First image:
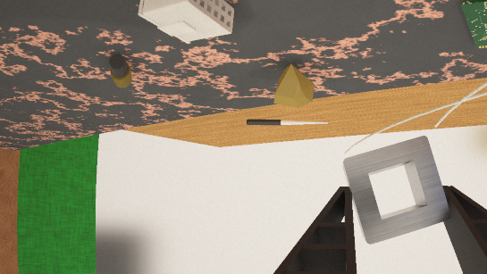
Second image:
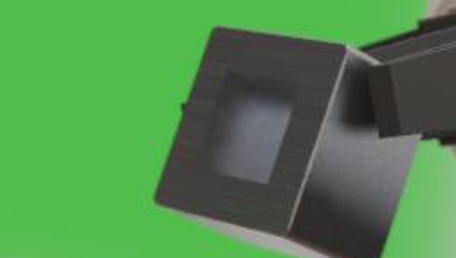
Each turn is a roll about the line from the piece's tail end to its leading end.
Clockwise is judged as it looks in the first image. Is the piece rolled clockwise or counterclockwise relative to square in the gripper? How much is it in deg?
counterclockwise, 16°
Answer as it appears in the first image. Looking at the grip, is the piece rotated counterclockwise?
yes
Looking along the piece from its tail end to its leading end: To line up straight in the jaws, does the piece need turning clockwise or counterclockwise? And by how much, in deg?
clockwise, 16°
